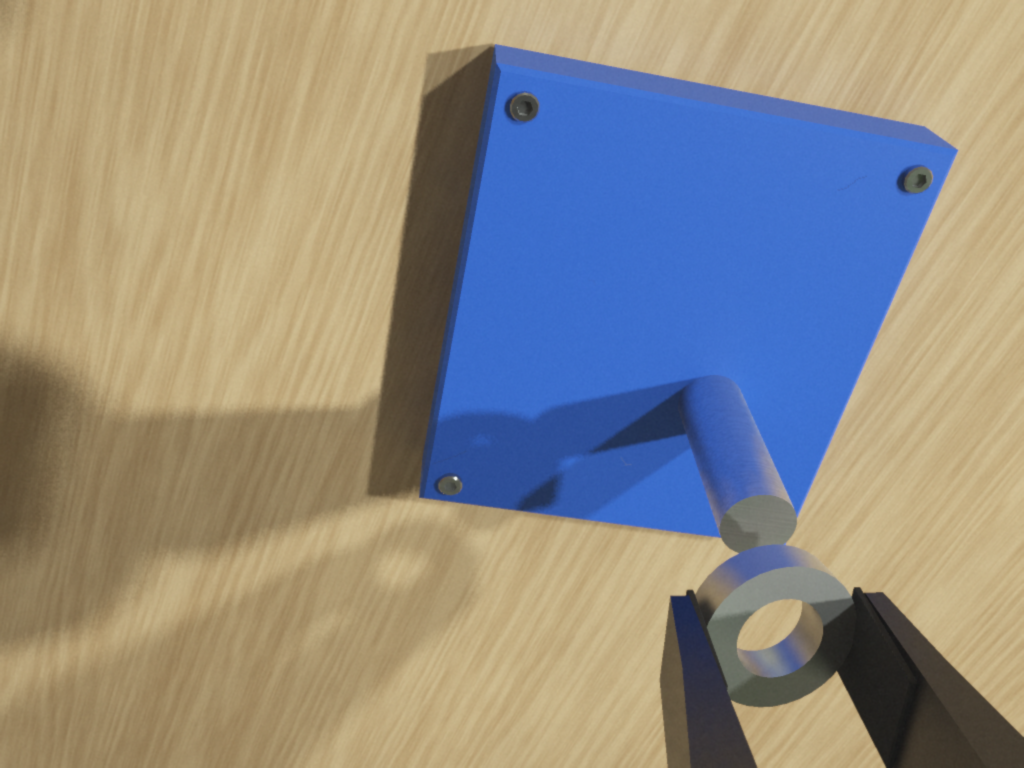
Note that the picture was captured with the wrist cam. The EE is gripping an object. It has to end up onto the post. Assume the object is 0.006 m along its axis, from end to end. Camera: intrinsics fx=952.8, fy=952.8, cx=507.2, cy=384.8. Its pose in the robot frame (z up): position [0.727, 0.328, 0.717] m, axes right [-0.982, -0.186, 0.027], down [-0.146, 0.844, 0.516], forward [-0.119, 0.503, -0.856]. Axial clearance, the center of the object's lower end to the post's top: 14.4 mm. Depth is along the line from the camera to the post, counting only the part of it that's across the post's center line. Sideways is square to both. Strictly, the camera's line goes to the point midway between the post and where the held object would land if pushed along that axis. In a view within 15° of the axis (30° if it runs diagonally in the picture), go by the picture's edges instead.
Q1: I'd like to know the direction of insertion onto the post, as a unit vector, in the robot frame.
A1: [0.00, 0.00, -1.00]

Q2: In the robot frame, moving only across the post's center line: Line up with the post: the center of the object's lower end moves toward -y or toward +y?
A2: -y

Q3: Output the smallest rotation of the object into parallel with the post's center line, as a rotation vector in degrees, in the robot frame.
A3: [-12, 7, 0]

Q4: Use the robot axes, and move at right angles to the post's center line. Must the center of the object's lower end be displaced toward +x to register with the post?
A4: no

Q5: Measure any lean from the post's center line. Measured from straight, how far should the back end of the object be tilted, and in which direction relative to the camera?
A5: 7°, away from the camera

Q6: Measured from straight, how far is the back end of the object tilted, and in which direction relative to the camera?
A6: 7°, toward the camera

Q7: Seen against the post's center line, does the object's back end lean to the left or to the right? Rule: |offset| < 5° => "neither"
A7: right

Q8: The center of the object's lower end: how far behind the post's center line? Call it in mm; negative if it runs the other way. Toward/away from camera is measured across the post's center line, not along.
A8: 3.0

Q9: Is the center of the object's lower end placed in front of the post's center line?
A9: no

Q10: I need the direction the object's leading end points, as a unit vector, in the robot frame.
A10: [0.11, 0.21, -0.97]
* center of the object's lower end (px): [760, 613]
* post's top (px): [758, 525]
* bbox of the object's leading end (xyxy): [686, 543, 834, 679]
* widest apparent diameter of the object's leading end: 158 px
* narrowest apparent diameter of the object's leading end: 124 px
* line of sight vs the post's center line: 42°
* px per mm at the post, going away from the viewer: 4.9
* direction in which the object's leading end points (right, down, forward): [-0.18, -0.34, 0.92]
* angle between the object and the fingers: 10°
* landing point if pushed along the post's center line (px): [737, 547]
